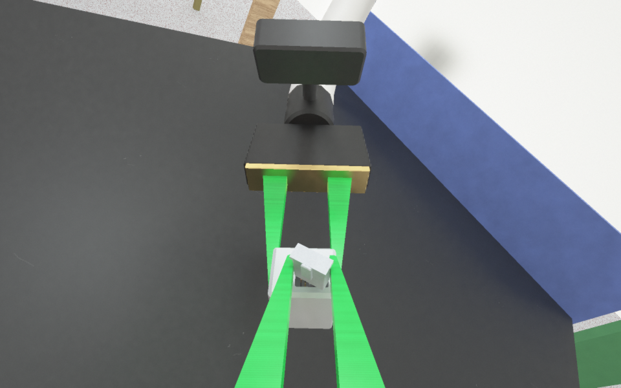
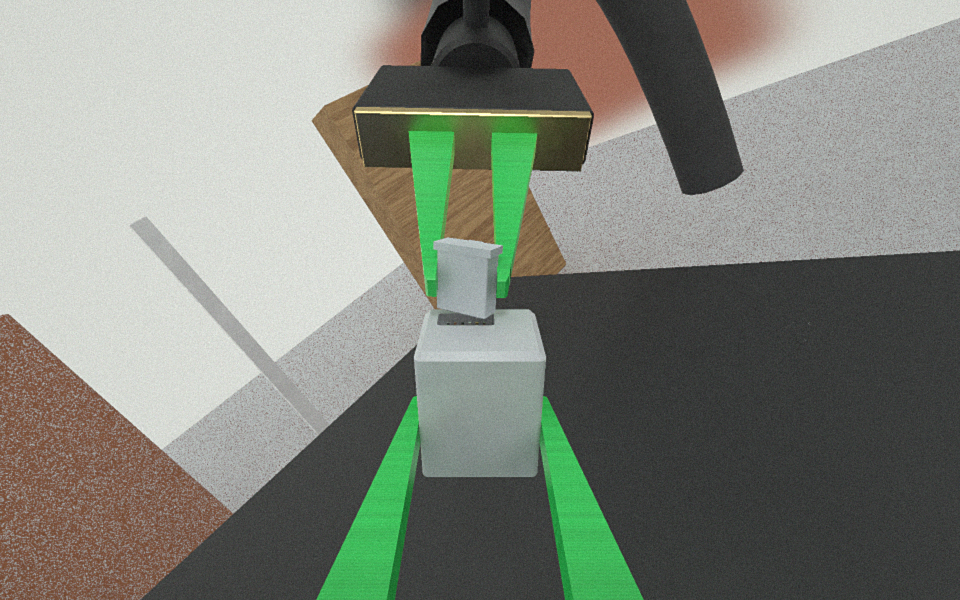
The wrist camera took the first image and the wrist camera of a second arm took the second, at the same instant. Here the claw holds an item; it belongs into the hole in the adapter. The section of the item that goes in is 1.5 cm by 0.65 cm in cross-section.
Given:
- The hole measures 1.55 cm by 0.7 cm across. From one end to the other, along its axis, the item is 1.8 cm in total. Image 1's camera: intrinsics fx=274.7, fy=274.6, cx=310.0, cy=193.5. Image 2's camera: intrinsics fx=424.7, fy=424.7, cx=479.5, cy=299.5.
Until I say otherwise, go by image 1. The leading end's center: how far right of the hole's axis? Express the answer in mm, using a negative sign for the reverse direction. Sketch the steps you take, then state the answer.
Leading end at [311, 276], hole at [311, 279]
Gap along the axis ≈ 2.8 mm
Pushed straight in, it lands at [311, 279]
Its miss has a component of 0.1 px left
Scale that way ≈ 2.18 px/mm
Offset = 0.1 / 2.18 = 0.0 mm
So: 0.0
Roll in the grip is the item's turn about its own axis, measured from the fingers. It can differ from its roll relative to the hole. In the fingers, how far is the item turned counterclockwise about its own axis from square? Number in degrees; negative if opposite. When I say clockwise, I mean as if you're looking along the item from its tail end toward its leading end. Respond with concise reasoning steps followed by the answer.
Across its leading end, its midline runs from [297, 269] to [326, 284]
Square in the fingers, that would run from [295, 276] to [328, 276]
So it's rolled about 28° clockwise
So: -28
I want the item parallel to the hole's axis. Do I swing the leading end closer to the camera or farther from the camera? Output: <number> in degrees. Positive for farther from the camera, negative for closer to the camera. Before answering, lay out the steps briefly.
If it were straight, the item would be seen about 28° from end-on
It's seen about 23° from end-on
Its tail end leans 28 - 23 = 5° closer to the camera, so its leading end points farther from the camera
So: -5
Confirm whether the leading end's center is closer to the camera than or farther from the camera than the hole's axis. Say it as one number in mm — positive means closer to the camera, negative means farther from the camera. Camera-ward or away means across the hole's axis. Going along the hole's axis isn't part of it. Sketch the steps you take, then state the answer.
Image 1: leading end at [311, 276], hole at [311, 279]
Image 2: leading end at [465, 310], hole at [465, 319]
Let g be the gap along the axis, d the offset away from image 1's camera, and s the offset to the right in image 1
s ≈ 0.0 mm
In image 1 it looks 1.3 mm out along the axis: 0.46 g + 0.89 d = 1.3
In image 2 it looks 2.4 mm out along the axis: 0.89 g - 0.46 d + 0.03 s = 2.4
Solving: g = 2.7 mm, d = 0.1 mm
So: -0.1
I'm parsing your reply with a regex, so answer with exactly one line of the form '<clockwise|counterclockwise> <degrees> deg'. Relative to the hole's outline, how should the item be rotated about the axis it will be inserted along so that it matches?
counterclockwise 28 deg
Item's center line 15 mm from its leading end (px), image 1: [311, 262]
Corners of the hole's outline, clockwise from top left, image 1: [295, 272], [328, 273], [328, 287], [294, 286]
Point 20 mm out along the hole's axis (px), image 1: [313, 256]
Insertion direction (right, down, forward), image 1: [-0.02, 0.71, 0.71]
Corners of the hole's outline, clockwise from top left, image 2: [438, 313], [493, 313], [494, 325], [436, 325]
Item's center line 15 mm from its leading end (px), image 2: [467, 256]
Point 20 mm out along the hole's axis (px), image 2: [464, 249]
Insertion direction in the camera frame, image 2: [0.00, 0.91, 0.42]
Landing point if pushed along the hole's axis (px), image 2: [466, 319]
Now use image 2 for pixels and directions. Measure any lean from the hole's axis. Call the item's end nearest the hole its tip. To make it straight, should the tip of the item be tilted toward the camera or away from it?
The tip should be tilted 5° away from the camera.
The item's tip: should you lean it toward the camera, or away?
away
